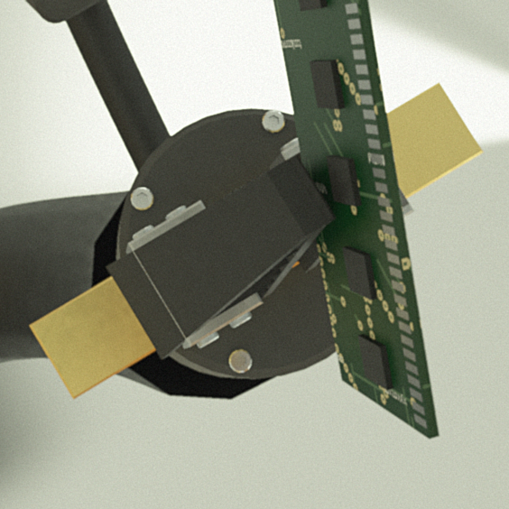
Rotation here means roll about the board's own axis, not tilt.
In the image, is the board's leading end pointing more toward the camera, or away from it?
Toward
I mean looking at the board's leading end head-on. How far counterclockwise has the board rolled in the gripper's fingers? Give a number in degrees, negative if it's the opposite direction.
-17
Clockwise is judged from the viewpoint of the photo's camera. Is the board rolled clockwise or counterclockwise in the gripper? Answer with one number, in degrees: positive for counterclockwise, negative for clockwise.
-17
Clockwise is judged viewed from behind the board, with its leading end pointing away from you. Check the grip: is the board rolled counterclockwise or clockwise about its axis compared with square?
Counterclockwise
